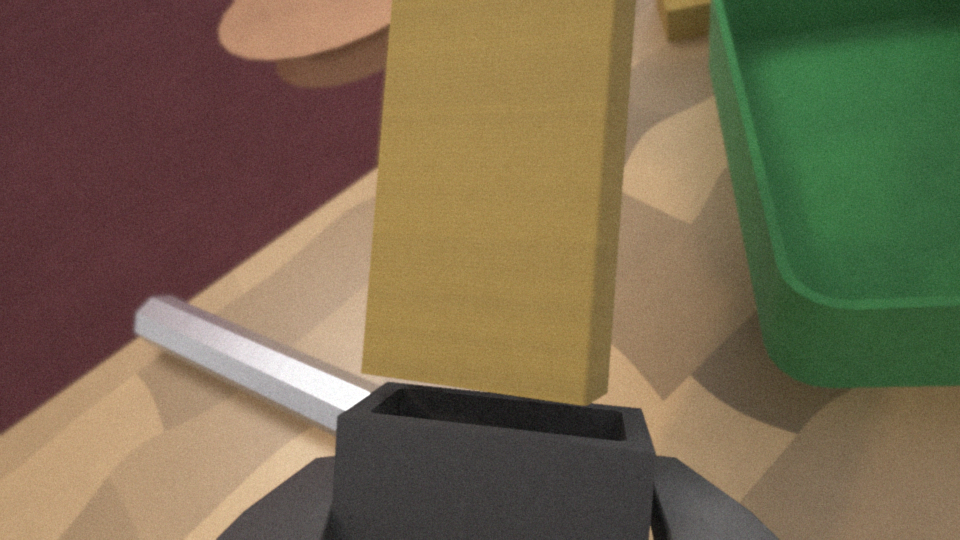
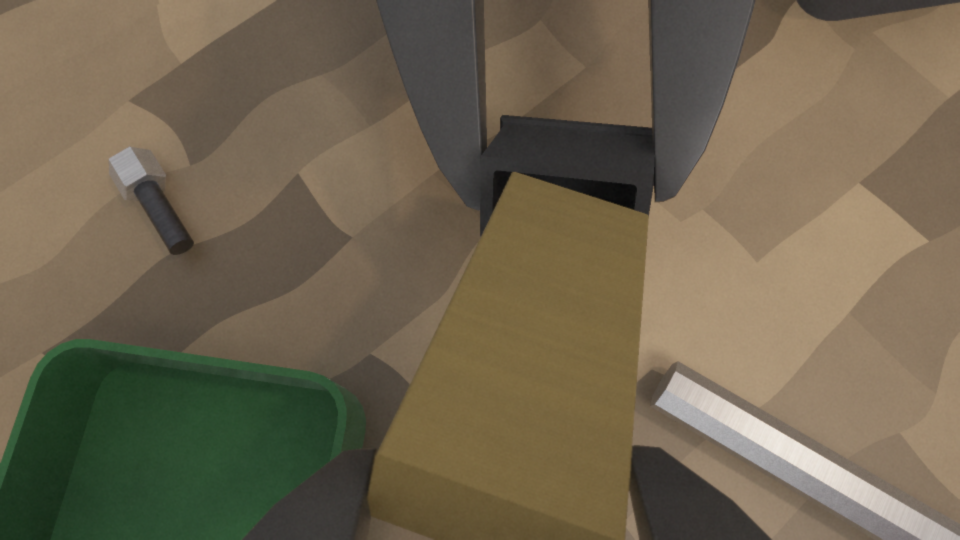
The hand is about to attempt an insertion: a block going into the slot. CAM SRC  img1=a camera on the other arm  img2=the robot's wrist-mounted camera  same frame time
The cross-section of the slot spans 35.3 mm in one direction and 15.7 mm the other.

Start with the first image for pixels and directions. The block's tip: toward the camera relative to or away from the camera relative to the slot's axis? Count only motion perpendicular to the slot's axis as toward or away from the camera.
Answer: away

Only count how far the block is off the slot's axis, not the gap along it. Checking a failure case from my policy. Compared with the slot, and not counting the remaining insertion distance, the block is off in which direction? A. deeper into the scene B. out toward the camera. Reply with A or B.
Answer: A

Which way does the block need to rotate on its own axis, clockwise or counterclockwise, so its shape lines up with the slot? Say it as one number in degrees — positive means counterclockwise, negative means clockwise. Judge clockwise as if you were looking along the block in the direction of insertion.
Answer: 13.1

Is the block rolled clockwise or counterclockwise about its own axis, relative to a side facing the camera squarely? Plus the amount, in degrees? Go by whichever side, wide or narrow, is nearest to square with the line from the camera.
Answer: clockwise, 21.2°

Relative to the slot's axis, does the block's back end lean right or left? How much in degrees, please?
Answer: right, 0.5°

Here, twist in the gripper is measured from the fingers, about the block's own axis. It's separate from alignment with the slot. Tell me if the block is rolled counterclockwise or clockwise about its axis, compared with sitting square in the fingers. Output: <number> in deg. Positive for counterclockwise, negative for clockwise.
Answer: -14.5

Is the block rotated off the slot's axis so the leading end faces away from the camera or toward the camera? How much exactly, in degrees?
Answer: toward, 4.5°

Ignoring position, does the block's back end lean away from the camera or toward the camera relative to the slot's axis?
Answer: away

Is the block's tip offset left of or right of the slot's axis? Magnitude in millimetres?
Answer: left, 2.8 mm
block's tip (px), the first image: (484, 382)
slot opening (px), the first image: (501, 411)
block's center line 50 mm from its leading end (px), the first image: (510, 50)
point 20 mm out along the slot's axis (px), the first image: (510, 275)
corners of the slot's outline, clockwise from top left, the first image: (368, 412), (400, 387), (621, 411), (627, 442)
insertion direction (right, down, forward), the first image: [-0.07, 1.00, 0.05]
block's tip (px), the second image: (571, 218)
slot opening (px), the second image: (561, 206)
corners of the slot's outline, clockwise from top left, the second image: (493, 169), (637, 184), (629, 243), (492, 226)
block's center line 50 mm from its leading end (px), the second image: (535, 350)
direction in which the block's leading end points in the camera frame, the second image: [0.24, -0.55, 0.80]
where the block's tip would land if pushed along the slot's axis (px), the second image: (573, 212)
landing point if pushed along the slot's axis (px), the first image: (482, 407)
